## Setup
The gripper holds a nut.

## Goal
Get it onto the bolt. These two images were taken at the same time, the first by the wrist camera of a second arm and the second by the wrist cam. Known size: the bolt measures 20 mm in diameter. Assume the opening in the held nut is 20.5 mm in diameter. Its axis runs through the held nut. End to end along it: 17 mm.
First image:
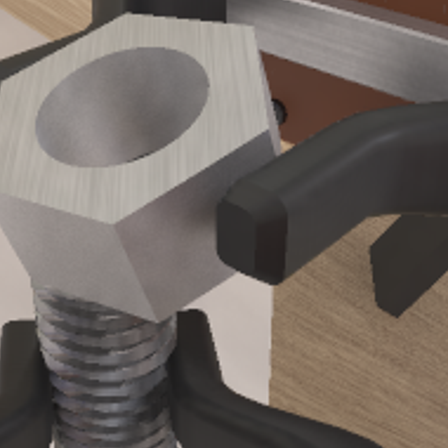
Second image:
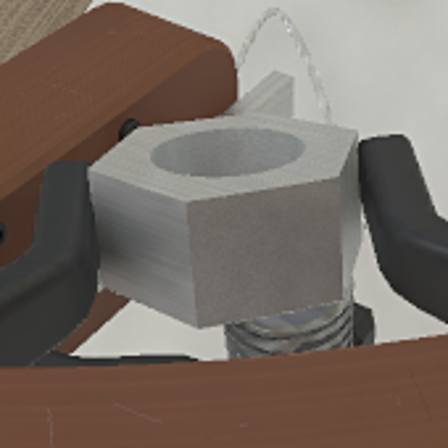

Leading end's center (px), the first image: [160, 204]
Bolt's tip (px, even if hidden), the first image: [100, 249]
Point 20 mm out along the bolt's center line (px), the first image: [90, 115]
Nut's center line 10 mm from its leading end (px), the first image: [137, 147]
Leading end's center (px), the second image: [236, 266]
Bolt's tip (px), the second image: [286, 281]
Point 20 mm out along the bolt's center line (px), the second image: [281, 176]
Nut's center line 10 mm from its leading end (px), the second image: [231, 199]
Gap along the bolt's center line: 8 mm
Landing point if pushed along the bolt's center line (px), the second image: [240, 306]
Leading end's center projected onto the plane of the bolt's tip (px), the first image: [161, 257]

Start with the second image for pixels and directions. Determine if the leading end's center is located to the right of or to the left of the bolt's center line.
Left

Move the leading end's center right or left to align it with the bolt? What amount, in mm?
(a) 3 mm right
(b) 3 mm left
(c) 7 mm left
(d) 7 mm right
d

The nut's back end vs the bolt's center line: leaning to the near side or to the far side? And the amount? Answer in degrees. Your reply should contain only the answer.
18.7° to the far side

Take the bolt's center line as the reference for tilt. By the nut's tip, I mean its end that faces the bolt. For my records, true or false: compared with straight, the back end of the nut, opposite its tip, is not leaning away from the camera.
False

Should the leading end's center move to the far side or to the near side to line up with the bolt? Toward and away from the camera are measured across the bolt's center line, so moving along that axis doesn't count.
Far side

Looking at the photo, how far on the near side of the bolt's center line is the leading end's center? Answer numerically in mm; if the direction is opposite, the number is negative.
5

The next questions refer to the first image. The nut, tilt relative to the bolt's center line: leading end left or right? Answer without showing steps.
Right

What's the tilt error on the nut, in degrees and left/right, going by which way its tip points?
14.5° right
